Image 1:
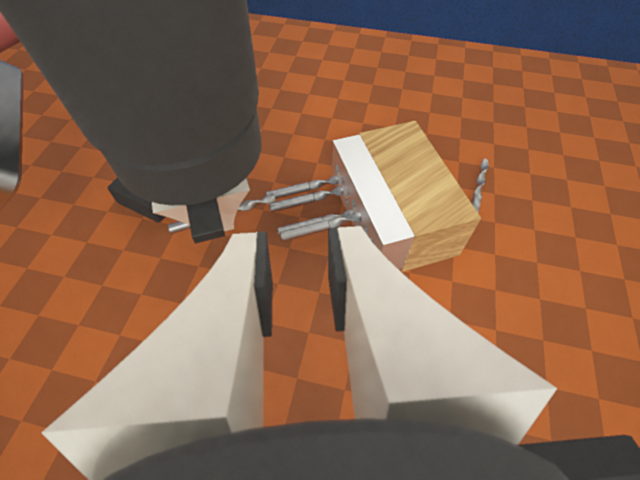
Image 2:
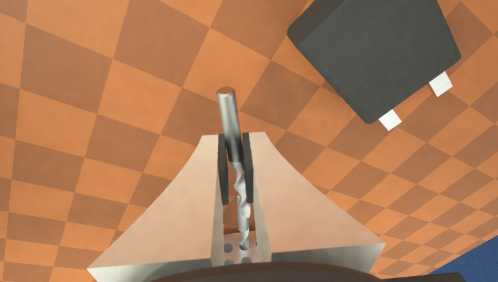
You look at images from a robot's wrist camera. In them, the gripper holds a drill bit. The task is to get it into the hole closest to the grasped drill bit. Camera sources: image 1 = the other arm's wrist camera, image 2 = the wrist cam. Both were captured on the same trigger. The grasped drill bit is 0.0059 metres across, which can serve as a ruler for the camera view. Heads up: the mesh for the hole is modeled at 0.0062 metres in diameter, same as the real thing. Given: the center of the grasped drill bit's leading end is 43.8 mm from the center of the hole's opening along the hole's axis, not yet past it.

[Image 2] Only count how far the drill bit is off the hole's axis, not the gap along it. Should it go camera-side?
Yes.
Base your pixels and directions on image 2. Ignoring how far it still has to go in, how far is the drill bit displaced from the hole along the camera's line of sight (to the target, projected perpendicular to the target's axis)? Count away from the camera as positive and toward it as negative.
+1 mm
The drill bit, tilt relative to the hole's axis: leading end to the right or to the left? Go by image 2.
Right
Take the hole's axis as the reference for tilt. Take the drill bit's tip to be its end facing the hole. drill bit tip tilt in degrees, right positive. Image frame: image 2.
4
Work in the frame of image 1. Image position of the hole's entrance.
[342, 180]
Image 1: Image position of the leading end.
[274, 197]
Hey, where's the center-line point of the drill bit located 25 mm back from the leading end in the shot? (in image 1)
[234, 209]
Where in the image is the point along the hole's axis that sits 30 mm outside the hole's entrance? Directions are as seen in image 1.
[296, 191]
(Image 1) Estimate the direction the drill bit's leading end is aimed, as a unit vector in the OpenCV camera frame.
[0.93, -0.31, 0.21]
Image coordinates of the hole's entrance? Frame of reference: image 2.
[246, 262]
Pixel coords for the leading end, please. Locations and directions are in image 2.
[245, 213]
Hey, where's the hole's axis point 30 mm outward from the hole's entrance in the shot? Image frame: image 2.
[245, 232]
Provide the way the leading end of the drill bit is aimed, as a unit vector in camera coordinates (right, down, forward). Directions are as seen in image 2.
[0.09, 0.76, 0.64]
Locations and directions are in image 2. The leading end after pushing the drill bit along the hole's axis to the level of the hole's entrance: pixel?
[246, 260]
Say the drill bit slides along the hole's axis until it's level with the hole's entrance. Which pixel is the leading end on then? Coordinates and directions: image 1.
[342, 181]
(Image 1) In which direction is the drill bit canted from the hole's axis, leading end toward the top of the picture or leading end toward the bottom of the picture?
Up
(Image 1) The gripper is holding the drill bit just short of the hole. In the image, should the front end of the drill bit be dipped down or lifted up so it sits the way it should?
down
